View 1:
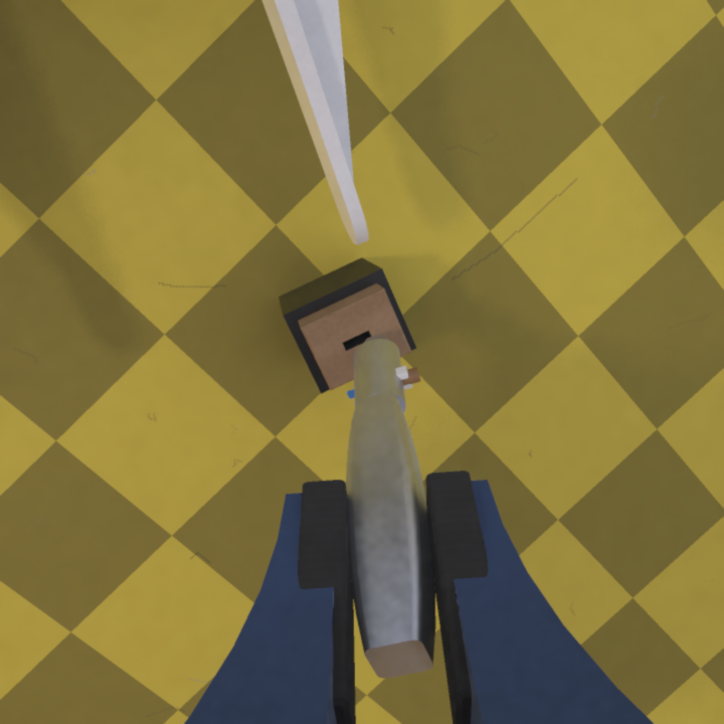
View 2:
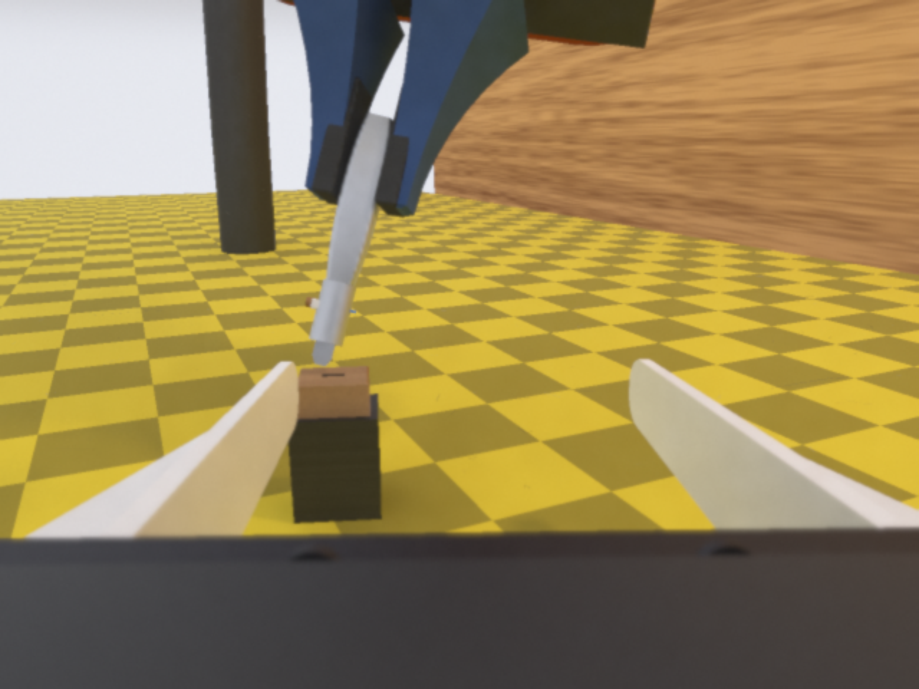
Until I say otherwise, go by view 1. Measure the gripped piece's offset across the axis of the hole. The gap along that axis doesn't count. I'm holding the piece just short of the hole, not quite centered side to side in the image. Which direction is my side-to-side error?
Rightward.
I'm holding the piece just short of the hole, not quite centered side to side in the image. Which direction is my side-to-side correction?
Leftward.
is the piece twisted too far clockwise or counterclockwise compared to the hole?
clockwise
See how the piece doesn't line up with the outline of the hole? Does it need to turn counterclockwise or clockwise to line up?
counterclockwise
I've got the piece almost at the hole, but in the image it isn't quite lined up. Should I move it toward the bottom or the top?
bottom
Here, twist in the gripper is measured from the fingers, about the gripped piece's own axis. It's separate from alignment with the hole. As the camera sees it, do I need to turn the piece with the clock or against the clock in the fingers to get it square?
with
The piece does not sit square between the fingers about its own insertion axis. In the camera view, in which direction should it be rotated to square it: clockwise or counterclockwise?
Clockwise
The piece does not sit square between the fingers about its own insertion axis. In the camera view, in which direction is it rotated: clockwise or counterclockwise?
Counterclockwise
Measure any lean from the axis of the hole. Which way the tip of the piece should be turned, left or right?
It should be turned to the left.
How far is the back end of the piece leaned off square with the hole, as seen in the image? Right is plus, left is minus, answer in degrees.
-6.5°
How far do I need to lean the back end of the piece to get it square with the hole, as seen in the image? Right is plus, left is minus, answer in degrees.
6.5°
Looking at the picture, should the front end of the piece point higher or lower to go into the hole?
lower
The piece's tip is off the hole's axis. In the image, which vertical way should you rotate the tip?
Down
